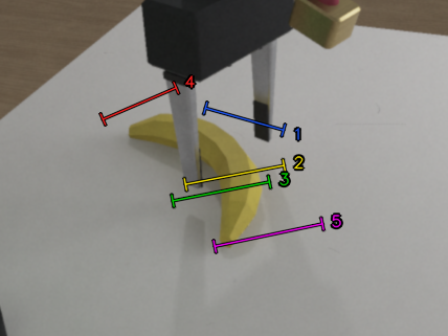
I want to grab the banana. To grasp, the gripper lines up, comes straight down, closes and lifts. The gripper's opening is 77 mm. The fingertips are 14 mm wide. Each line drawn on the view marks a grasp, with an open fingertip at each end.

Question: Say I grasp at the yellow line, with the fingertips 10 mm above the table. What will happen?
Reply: It's held firmly, and lifts cleanly.
